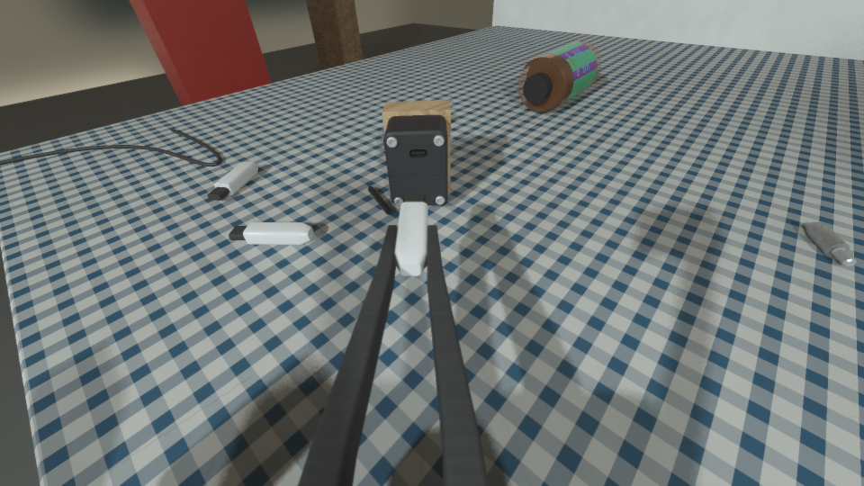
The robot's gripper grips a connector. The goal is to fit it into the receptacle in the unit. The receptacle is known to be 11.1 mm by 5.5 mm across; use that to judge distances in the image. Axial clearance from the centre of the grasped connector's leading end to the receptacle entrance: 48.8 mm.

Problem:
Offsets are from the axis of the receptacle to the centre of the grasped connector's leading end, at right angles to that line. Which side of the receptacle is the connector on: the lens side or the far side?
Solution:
the far side
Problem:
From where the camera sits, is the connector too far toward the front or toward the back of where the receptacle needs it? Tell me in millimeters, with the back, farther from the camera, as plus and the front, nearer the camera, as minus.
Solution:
+1.4 mm
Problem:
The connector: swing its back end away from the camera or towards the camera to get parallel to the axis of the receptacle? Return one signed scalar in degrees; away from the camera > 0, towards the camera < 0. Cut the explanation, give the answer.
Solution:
0.0
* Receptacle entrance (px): x=418, y=153
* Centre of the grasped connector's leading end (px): x=415, y=198
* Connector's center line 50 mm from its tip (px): x=410, y=265
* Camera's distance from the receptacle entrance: 21.9 cm
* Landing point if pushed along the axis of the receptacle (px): x=418, y=155
